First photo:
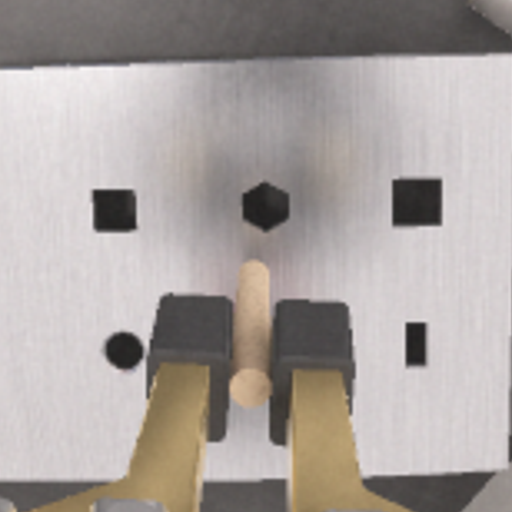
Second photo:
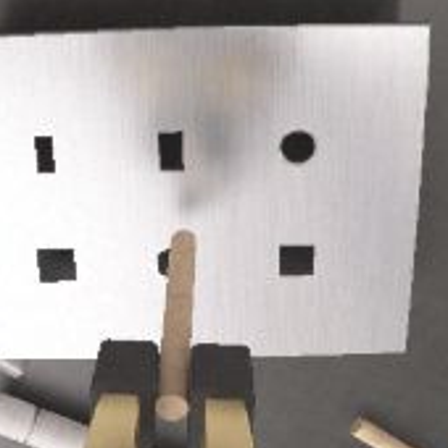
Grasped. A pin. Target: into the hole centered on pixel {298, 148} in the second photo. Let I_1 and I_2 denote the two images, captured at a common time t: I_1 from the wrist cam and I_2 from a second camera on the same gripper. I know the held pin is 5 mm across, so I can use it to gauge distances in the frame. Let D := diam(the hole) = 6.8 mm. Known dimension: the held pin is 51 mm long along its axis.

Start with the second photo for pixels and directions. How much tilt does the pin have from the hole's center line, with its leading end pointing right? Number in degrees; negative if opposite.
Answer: 1

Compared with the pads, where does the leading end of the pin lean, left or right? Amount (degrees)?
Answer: 1° right

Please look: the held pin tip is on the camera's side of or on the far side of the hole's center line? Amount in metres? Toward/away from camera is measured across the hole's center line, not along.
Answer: 0.0142 m to the far side
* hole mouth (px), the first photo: [123, 352]
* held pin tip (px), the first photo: [253, 275]
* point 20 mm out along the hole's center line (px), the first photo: [107, 398]
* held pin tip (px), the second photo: [183, 240]
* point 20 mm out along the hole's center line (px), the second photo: [308, 192]
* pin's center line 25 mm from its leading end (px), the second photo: [178, 312]
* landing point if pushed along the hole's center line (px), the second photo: [184, 222]
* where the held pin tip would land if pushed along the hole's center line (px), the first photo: [254, 262]
